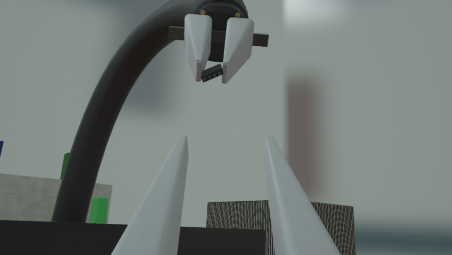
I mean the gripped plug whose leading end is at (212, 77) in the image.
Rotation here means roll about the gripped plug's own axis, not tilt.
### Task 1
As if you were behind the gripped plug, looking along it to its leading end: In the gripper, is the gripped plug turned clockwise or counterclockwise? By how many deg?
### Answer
27° clockwise
